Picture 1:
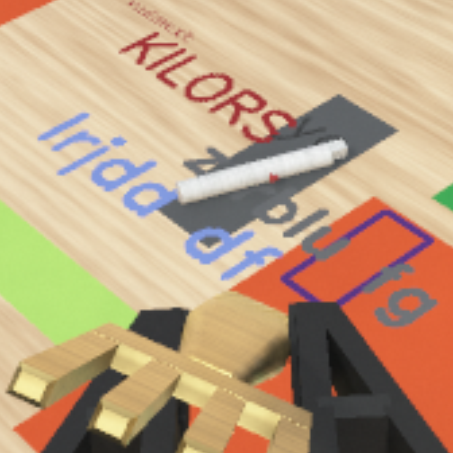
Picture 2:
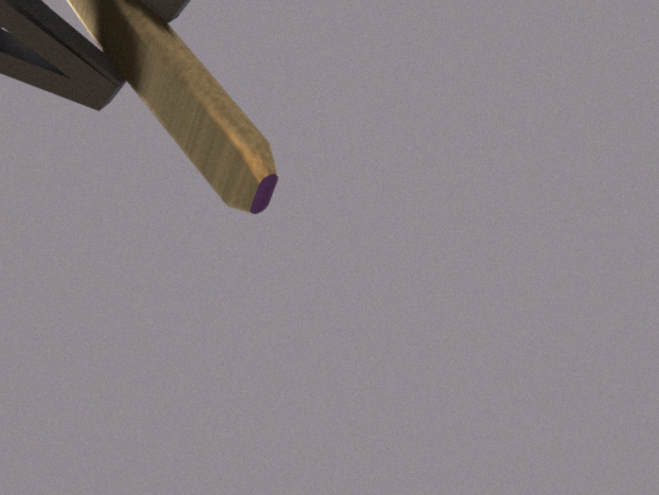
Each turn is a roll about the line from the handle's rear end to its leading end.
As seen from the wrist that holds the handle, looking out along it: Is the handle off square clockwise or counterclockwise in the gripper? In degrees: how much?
clockwise, 26°
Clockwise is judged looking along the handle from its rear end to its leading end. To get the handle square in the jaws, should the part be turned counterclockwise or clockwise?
counterclockwise
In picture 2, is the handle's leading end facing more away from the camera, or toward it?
toward
